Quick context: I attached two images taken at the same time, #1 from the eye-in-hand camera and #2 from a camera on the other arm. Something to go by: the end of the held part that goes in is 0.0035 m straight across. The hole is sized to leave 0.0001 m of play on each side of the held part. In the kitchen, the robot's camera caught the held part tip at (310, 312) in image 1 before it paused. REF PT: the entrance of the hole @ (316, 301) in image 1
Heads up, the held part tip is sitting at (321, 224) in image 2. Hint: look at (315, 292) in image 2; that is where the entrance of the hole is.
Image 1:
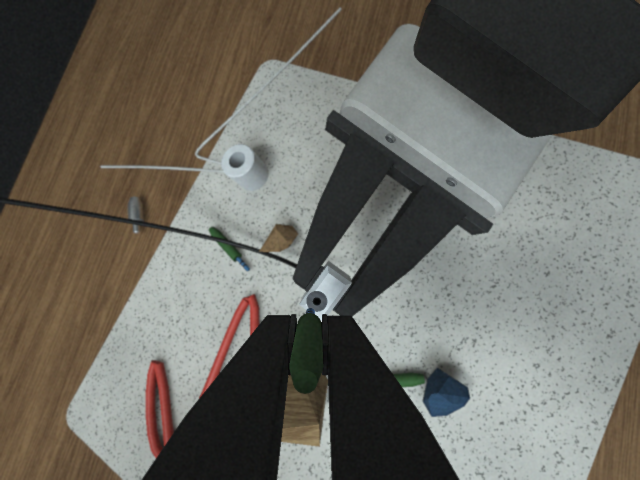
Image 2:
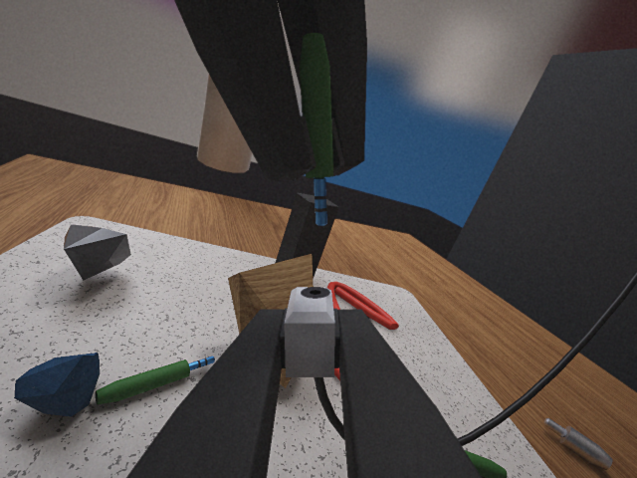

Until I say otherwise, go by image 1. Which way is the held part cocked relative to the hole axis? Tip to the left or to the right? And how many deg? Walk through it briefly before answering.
Tip at (310, 312)
30 mm back along its center line: (307, 344)
If it were straight, that would be at (301, 344)
The difference has a component of 6.1 px to the right
At about 3.61 px/mm, that's 6.1 / 3.61 = 1.7 mm
Its rear end leans asin(1.7 / 30) = 3° that way, so its tip points to the left
Answer: Left, 3°
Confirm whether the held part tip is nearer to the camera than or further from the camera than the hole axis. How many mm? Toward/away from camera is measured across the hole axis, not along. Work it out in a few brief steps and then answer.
Image 1: tip at (310, 312), hole at (316, 301)
Image 2: tip at (321, 224), hole at (315, 292)
Let g be the gap along the axis, d the offset away from image 1's camera, and s the offset to the right in image 1
s ≈ -1.5 mm
In image 1 it looks 4.4 mm out along the axis: 0.27 g + 0.96 d + 0.02 s = 4.4
In image 2 it looks 19.8 mm out along the axis: 0.92 g + 0.36 d - 0.14 s = 19.8
Solving: g = 21.9 mm, d = -1.5 mm
Answer: Nearer, 1.5 mm
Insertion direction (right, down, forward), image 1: [0.05, -0.07, 1.00]
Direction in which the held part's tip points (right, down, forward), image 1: [-0.01, -0.07, 1.00]
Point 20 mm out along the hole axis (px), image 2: (315, 230)
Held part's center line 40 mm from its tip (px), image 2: (315, 76)
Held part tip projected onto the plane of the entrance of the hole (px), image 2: (321, 293)
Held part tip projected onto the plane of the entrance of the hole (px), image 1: (314, 297)
